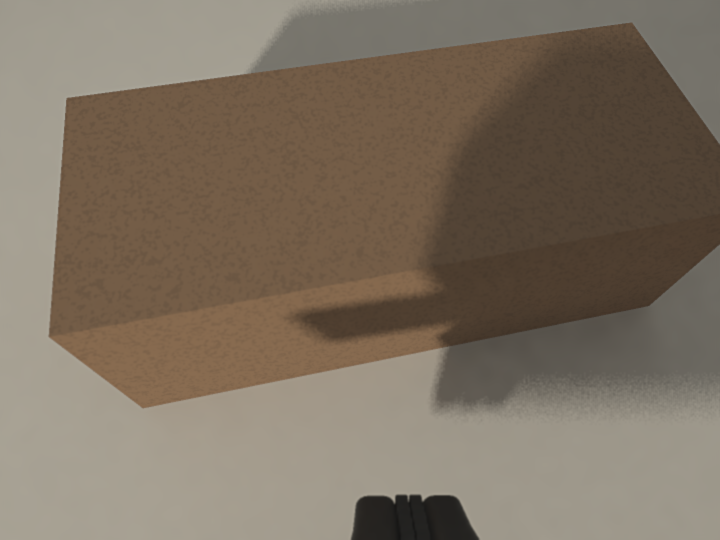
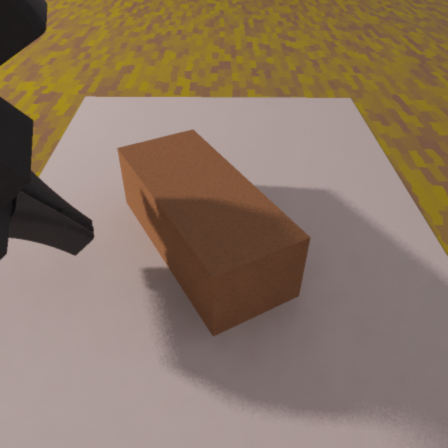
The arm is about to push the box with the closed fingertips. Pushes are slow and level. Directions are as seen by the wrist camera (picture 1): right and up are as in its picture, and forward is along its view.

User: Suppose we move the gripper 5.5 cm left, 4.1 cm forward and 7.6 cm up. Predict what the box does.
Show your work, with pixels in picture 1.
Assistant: The push goes from (407, 537) to (177, 158).
In picture 1, it goes mostly up.
The center of mass is at (389, 213).
The push's line passes left of the center of mass.
Pushing up, left of the center of mass, turns it clockwise.
Answer: It slides, and turns clockwise by about 40° (seen from above).
